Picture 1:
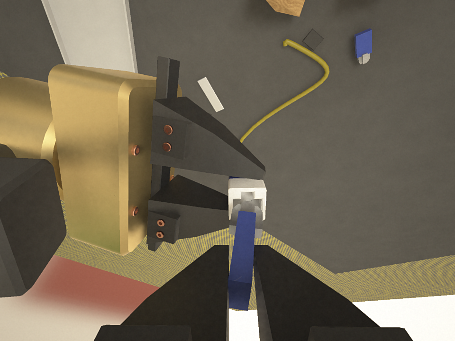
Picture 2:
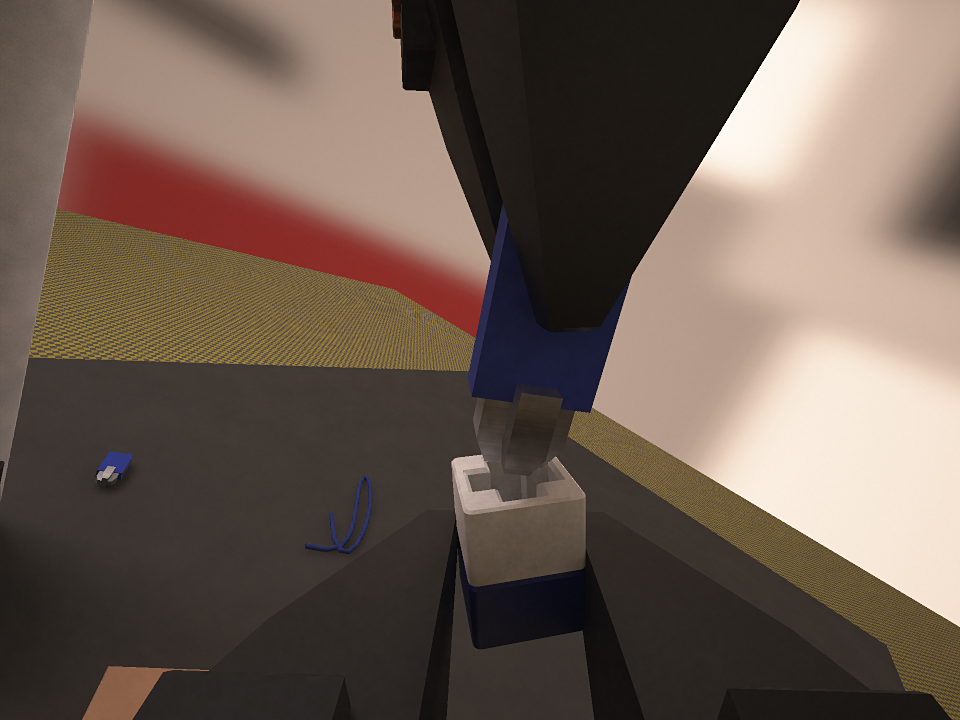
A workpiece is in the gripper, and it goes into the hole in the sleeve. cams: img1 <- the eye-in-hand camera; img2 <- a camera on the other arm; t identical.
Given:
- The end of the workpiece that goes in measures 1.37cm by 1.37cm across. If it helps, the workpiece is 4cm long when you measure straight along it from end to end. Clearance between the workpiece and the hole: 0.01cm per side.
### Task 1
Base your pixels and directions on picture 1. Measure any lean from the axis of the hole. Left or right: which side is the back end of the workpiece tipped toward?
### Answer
Left

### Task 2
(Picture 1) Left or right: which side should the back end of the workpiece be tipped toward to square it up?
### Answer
Right

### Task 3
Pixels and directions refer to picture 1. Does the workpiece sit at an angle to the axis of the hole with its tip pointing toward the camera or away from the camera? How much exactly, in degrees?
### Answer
toward, 12°

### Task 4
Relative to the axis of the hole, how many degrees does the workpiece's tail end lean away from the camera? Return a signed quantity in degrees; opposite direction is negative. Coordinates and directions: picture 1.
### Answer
12

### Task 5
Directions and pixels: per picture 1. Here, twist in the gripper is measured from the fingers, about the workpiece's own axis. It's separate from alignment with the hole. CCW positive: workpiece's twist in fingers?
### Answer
-2°

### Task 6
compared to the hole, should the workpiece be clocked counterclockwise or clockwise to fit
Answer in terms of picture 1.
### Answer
counterclockwise

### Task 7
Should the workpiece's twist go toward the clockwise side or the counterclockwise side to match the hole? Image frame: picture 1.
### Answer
counterclockwise

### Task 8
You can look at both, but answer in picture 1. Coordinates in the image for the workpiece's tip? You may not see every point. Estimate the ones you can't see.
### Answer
(247, 208)

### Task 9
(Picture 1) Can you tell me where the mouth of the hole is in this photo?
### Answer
(247, 205)

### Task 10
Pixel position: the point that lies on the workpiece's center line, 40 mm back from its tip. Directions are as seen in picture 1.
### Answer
(238, 296)

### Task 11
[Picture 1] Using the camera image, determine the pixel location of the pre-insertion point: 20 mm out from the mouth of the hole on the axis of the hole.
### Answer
(250, 230)

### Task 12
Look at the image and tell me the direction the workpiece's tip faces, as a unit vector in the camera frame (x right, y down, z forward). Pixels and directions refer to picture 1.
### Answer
[0.16, -0.55, 0.82]

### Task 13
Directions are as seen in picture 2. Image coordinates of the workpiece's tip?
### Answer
(511, 457)

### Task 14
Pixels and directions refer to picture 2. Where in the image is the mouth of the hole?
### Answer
(512, 474)

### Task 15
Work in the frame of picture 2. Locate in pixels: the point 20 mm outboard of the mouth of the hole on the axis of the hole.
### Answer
(507, 353)

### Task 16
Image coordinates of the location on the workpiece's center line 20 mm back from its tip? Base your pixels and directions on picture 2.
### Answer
(541, 339)

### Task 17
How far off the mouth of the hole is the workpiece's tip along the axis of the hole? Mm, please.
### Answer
3.0 mm

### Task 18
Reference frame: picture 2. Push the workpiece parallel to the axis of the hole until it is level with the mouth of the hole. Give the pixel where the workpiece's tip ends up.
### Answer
(512, 474)

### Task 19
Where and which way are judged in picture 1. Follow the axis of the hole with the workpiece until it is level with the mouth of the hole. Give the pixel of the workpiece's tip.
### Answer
(247, 205)

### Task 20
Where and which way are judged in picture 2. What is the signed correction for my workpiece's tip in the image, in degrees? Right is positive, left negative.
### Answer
14°
